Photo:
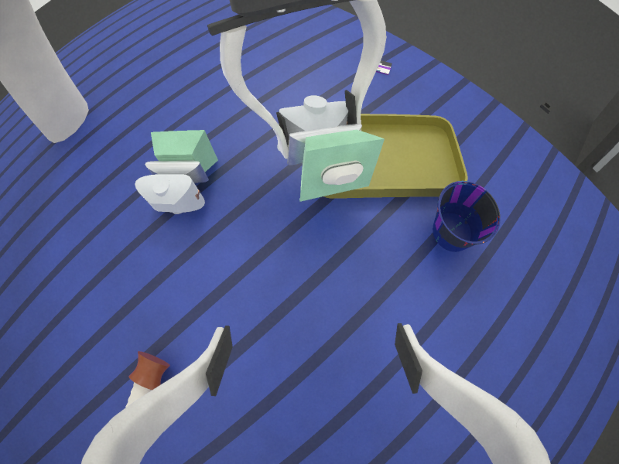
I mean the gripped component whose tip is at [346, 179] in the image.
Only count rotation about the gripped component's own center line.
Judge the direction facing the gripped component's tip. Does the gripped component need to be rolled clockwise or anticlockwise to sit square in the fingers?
Anticlockwise

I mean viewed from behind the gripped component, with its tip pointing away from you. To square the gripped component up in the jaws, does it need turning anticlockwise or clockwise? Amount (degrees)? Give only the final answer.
11.1° clockwise

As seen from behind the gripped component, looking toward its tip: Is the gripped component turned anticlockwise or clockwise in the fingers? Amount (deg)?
11.1° anticlockwise

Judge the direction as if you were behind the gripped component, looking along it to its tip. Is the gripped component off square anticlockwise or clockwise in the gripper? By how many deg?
11.1° anticlockwise
